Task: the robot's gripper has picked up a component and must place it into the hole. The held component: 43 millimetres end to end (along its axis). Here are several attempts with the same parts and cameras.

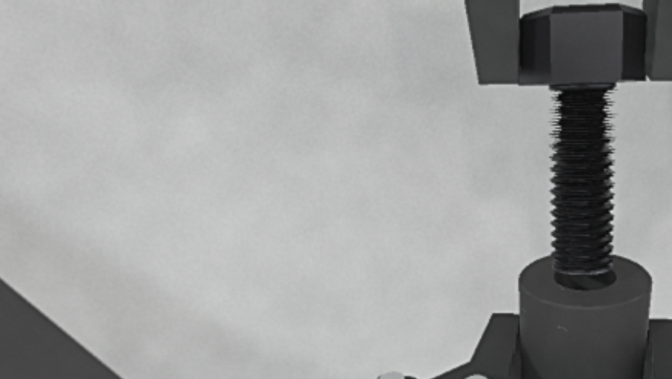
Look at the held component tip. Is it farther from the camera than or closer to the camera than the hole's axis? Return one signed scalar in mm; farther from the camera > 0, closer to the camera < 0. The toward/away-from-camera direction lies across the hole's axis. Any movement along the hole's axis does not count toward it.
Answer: -3.6
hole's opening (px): (584, 276)
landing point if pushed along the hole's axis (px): (581, 284)

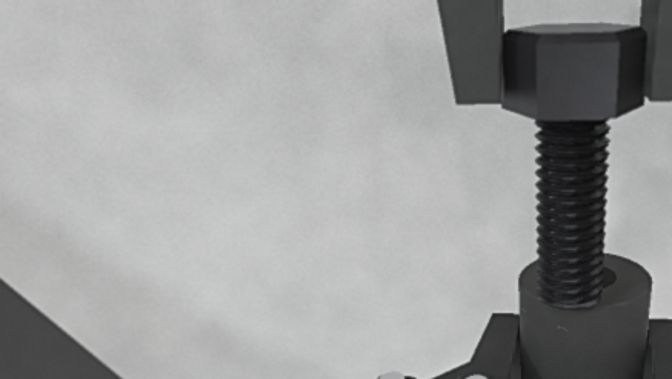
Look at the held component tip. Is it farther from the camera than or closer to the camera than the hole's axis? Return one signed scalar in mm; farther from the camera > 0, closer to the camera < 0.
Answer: -11.7
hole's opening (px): (584, 276)
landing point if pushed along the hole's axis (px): (569, 303)

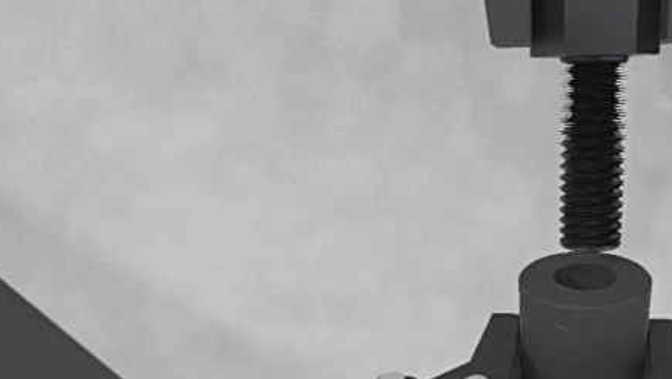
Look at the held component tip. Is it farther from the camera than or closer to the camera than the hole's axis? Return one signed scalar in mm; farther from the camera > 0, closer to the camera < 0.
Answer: -1.4
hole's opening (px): (584, 276)
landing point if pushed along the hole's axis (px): (588, 279)

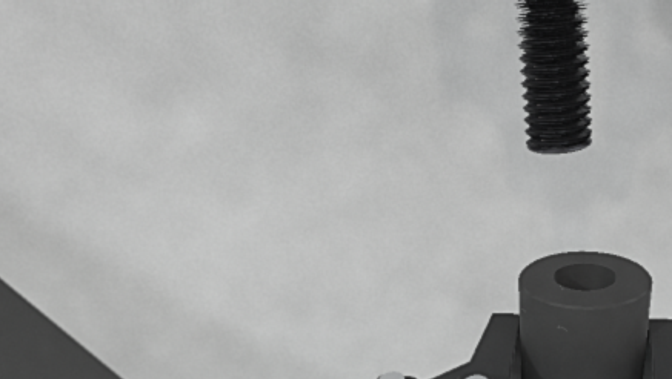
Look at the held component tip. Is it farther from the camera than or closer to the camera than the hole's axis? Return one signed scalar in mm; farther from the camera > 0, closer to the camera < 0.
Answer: 0.9
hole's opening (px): (584, 276)
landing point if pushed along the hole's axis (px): (558, 274)

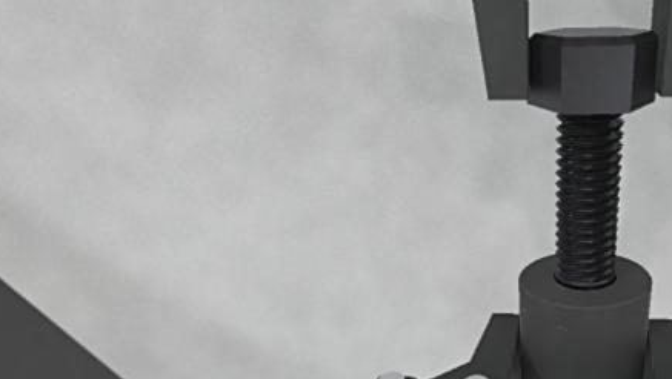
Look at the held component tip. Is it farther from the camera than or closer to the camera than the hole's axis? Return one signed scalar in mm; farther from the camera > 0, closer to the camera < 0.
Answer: 0.0
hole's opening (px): (584, 276)
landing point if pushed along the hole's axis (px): (584, 276)

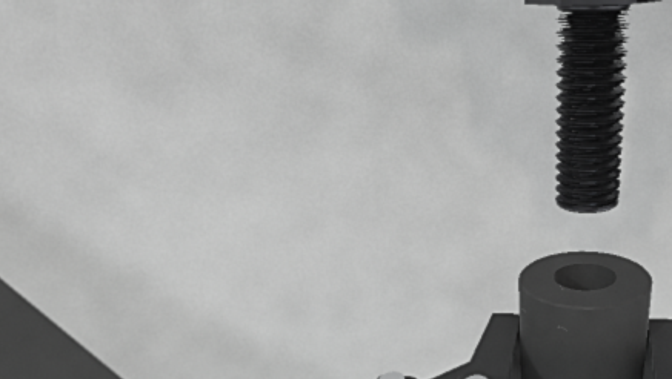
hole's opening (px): (584, 276)
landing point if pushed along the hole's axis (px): (584, 276)

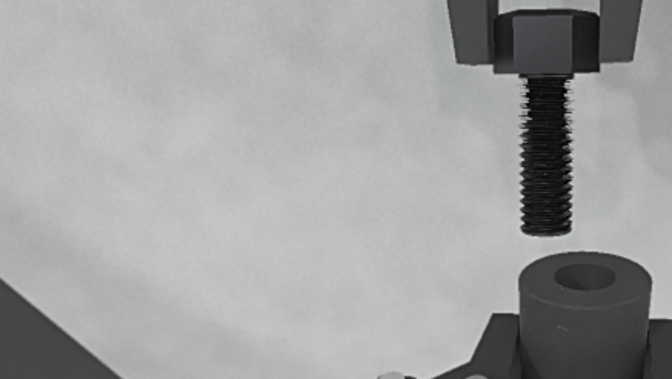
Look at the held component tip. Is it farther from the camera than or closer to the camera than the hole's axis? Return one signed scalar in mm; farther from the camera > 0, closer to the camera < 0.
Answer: 19.7
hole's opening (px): (584, 276)
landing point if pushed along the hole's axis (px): (546, 239)

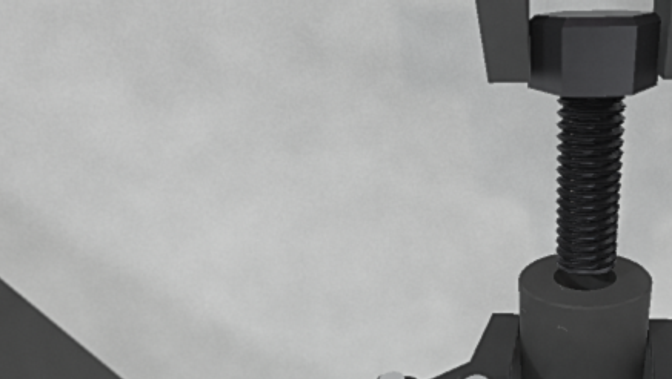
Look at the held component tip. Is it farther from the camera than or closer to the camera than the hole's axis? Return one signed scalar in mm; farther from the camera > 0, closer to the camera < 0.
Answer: 0.0
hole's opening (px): (584, 276)
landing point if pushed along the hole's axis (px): (585, 276)
